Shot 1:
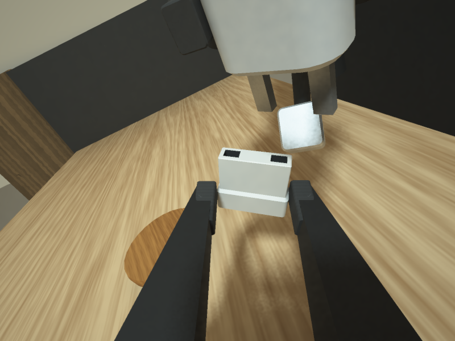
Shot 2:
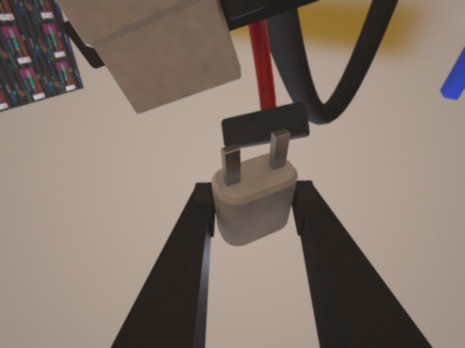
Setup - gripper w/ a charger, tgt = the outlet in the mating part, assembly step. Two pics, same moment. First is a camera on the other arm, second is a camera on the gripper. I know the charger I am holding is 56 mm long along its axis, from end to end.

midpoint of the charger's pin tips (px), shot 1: (294, 110)
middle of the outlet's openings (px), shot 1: (255, 156)
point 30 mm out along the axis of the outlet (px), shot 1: (259, 93)
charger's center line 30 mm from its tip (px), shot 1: (276, 18)
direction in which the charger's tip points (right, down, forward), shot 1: [0.34, 0.70, 0.63]
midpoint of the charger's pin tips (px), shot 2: (256, 139)
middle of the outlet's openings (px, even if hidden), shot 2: (188, 92)
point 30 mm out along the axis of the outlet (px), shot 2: (224, 166)
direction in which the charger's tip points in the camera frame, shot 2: [-0.03, -0.70, -0.71]
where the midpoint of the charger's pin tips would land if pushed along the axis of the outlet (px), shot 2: (231, 67)
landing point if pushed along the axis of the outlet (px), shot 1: (283, 171)
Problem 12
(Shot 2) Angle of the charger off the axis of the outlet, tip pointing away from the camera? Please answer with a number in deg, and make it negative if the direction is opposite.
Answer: -10
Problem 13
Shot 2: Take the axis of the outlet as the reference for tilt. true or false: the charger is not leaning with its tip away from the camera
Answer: true
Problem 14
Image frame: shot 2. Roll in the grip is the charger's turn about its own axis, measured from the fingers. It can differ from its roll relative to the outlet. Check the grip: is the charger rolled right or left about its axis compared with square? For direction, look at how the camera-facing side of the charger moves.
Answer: right
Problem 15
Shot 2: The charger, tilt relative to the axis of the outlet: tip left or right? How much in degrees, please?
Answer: right, 16 deg
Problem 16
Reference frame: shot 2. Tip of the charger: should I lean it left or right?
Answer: Left.
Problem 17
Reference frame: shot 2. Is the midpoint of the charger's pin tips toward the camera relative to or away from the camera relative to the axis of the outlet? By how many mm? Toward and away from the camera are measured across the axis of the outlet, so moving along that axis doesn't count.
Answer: away, 5.5 mm
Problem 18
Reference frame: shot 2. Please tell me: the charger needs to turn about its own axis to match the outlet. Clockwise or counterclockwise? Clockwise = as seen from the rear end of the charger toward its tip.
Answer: counterclockwise
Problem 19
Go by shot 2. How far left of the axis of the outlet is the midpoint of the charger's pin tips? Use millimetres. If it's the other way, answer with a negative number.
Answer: -15.1
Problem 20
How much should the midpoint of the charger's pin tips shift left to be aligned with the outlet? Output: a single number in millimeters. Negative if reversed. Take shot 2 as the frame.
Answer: +15.1
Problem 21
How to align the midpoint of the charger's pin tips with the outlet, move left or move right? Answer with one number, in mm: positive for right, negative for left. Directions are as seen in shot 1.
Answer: -13.4
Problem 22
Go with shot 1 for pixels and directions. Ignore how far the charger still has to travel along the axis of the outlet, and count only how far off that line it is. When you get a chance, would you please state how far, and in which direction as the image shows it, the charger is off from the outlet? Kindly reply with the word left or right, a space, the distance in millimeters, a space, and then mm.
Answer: right 13.4 mm
